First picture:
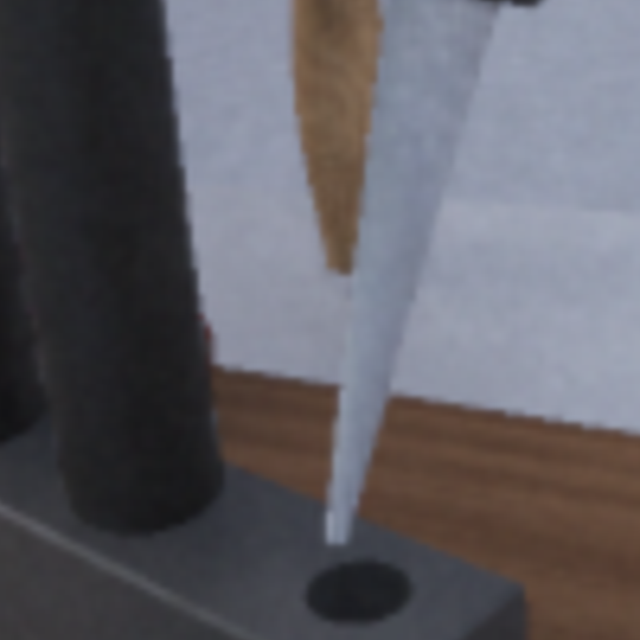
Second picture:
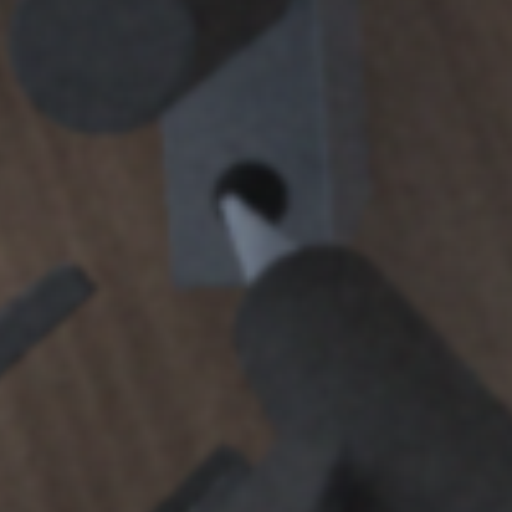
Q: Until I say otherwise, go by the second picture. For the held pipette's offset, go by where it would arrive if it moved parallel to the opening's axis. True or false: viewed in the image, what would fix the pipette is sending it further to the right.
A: True
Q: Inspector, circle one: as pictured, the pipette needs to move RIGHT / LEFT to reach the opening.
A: Right
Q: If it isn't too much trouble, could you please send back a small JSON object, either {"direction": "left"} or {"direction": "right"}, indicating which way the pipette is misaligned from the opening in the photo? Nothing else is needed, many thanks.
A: {"direction": "left"}
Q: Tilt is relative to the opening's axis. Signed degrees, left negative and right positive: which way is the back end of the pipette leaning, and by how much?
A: +20°
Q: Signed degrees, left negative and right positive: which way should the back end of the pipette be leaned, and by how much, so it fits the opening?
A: -20°
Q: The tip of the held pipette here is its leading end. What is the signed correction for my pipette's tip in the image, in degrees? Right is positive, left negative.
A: 20°
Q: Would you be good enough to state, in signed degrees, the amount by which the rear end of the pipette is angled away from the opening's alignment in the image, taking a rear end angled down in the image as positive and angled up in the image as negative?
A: +2°
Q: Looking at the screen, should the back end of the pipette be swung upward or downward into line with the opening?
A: upward
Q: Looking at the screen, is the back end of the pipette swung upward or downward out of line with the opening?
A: downward
